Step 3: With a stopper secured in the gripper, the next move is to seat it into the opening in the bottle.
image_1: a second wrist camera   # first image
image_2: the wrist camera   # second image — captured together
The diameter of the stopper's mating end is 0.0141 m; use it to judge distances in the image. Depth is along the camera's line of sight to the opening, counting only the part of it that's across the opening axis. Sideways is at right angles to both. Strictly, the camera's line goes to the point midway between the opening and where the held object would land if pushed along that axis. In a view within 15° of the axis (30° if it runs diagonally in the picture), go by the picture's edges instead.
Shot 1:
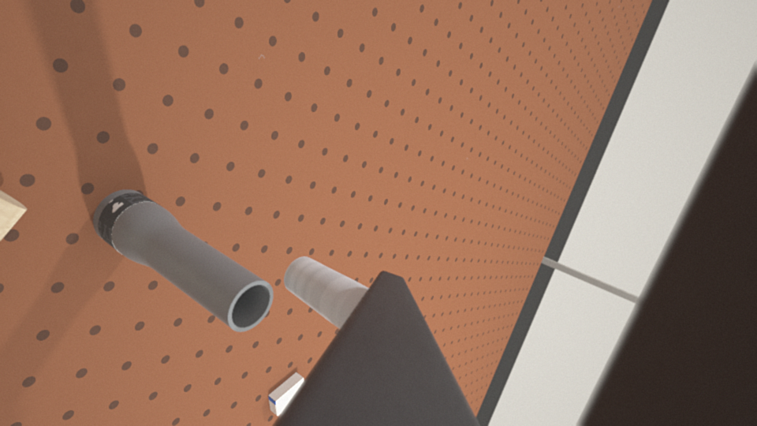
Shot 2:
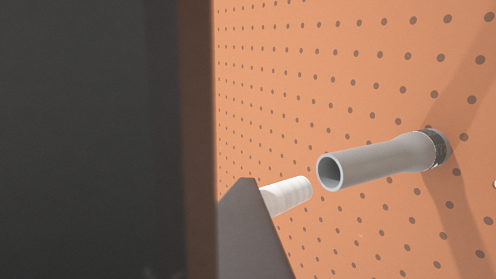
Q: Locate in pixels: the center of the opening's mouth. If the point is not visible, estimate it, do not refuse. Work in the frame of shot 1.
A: (251, 306)
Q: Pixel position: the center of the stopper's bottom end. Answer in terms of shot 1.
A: (299, 274)
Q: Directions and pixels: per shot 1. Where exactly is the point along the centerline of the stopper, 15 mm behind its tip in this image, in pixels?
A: (329, 293)
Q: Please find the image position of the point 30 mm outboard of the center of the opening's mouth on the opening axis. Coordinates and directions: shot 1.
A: (321, 355)
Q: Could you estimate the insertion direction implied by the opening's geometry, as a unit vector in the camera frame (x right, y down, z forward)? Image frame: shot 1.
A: [-0.78, -0.36, 0.52]
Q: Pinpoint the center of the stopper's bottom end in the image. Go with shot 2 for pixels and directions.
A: (303, 187)
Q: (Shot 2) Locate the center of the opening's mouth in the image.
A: (328, 172)
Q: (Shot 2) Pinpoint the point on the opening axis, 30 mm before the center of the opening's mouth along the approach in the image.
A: (273, 186)
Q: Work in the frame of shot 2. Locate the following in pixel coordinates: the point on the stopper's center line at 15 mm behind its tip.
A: (280, 197)
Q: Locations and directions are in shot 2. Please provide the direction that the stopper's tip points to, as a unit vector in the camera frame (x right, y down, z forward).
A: [0.79, -0.20, 0.58]
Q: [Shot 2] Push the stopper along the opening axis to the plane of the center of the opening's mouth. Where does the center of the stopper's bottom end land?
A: (308, 186)
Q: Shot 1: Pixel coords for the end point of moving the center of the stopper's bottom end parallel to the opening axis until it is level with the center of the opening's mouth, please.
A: (293, 270)
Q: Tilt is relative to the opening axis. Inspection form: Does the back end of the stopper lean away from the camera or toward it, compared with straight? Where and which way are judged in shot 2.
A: The back end leans 5° toward the camera.
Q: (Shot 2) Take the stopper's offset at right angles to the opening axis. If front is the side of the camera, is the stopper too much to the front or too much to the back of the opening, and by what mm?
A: Too much to the back, 17.3 mm.
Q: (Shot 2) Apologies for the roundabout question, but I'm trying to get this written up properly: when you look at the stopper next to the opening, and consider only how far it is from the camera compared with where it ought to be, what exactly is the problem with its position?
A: It's too far from the camera
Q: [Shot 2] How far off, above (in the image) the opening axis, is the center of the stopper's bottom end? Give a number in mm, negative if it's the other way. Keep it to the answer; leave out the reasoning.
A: -4.0
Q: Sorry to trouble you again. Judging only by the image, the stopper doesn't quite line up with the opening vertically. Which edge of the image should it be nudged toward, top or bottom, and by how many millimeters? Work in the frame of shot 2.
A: Top, 4.0 mm
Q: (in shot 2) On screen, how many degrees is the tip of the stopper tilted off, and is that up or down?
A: 5°, up
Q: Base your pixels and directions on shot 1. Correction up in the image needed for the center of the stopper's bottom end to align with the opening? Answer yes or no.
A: No
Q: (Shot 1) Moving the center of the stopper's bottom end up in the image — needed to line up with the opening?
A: No
